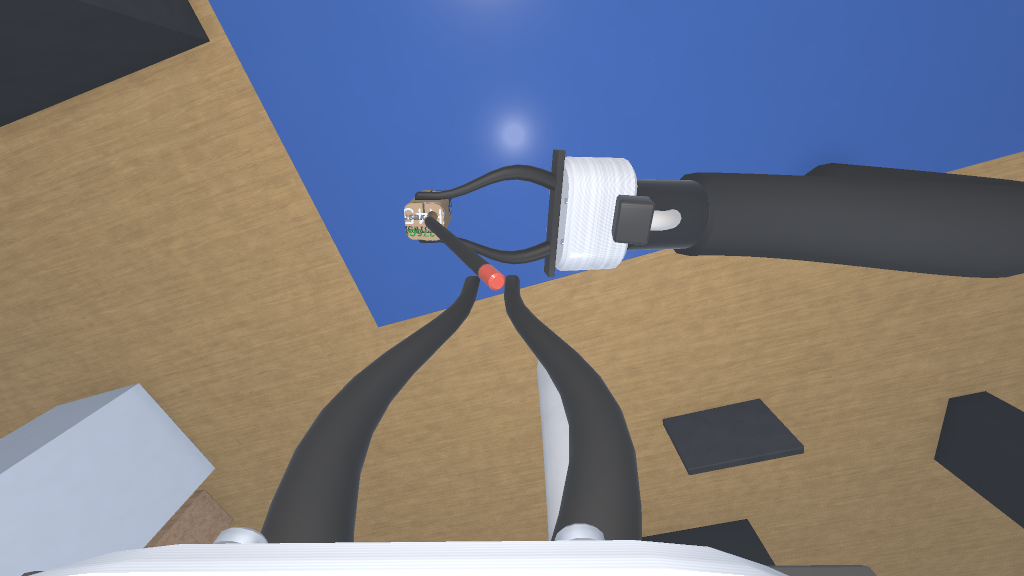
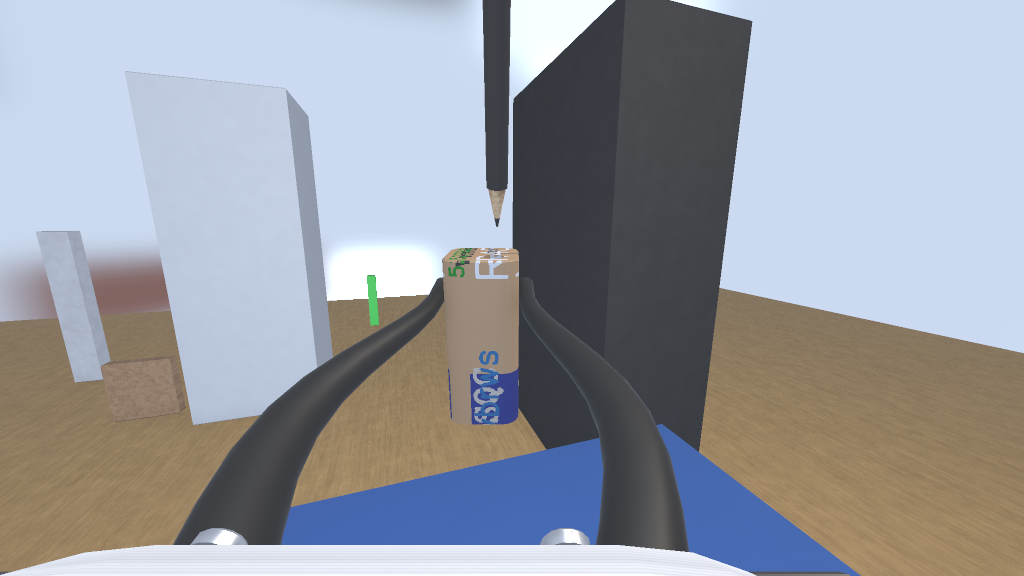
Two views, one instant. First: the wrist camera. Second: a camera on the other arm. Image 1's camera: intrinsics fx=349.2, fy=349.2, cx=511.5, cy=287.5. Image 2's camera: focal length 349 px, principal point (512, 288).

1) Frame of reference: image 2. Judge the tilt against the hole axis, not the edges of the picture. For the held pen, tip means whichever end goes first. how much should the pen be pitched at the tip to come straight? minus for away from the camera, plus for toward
+21°
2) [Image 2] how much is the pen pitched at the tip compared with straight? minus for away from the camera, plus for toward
-21°
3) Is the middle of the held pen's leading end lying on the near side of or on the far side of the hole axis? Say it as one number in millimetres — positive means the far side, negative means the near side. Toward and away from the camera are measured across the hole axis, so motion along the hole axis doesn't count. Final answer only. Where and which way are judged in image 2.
3.6
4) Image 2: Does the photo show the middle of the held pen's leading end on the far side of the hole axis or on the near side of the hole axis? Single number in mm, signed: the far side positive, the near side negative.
3.6
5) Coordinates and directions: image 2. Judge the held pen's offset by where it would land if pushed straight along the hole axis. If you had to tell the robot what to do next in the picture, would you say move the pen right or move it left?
I'd say move it left.
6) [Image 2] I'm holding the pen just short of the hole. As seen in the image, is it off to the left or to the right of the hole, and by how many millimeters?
To the right, 1.6 mm
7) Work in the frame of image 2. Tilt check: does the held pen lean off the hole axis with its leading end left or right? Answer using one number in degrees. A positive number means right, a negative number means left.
0
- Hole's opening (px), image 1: (432, 216)
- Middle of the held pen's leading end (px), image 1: (425, 217)
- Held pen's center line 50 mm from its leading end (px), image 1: (442, 233)
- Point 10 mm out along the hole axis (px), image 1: (430, 219)
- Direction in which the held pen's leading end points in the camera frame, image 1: [-0.42, -0.36, 0.83]
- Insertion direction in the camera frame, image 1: [-0.07, -0.41, 0.91]
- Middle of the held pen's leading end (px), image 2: (497, 226)
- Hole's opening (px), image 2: (493, 256)
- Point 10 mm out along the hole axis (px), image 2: (492, 230)
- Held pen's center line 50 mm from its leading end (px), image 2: (496, 73)
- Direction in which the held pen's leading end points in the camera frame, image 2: [-0.02, 0.80, 0.60]
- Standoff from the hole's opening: 11.0 mm
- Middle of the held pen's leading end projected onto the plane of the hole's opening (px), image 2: (497, 254)
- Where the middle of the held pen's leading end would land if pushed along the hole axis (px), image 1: (427, 214)
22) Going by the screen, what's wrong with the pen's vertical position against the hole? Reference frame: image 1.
It's high
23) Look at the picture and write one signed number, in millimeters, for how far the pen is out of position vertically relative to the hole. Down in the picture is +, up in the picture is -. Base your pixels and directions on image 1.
-1.5 mm
